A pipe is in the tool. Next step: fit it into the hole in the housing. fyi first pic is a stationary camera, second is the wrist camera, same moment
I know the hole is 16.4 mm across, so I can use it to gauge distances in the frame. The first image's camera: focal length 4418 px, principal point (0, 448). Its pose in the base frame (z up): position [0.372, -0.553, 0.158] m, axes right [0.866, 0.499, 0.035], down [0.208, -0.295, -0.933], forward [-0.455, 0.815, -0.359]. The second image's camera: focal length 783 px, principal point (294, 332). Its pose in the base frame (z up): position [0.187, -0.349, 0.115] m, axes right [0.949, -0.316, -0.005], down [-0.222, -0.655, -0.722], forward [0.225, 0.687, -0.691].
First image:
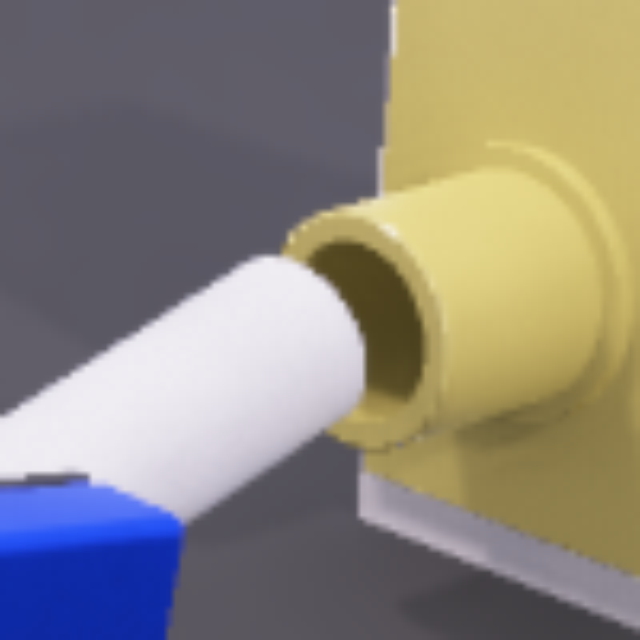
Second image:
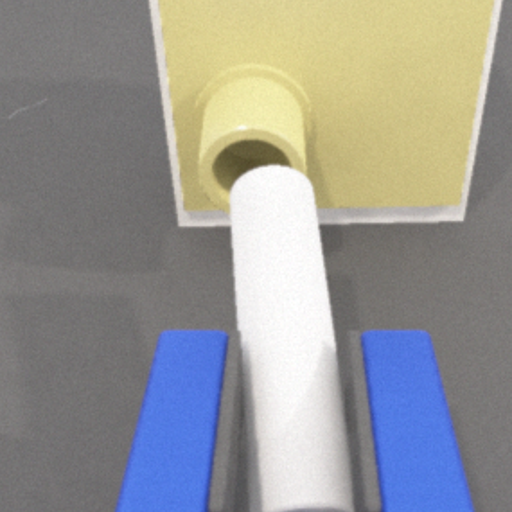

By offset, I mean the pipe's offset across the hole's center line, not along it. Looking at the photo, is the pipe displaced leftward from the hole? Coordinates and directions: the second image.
No
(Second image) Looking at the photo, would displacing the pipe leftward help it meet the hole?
Yes
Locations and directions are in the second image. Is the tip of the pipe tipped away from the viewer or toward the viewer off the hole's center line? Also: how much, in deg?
12° toward
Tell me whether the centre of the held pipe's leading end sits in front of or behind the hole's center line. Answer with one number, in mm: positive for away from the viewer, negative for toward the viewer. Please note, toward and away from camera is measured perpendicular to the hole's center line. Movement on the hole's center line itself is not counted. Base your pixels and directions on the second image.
-3.1
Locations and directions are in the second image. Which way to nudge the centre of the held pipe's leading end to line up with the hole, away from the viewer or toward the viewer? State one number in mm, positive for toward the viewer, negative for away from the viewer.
-3.1
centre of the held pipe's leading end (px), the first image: (295, 340)
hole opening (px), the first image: (355, 332)
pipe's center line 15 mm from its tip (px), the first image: (180, 415)
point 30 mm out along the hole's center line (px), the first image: (111, 405)
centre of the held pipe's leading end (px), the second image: (271, 196)
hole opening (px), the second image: (252, 175)
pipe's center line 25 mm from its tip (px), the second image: (282, 305)
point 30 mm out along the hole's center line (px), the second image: (250, 270)
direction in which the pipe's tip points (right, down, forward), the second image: [-0.09, -0.82, 0.56]
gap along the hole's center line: 12.1 mm
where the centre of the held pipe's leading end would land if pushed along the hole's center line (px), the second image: (271, 162)
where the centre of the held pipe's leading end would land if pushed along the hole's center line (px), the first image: (390, 311)
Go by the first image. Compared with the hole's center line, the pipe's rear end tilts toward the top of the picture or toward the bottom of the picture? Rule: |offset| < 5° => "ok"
down
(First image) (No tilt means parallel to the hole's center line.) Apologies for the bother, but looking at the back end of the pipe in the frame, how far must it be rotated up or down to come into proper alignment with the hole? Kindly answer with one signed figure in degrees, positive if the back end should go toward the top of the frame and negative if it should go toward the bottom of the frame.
+12°
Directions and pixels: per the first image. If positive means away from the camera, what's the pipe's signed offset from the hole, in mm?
-4.8 mm
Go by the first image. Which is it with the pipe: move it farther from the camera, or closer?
Move it farther from the camera, 4.8 mm.
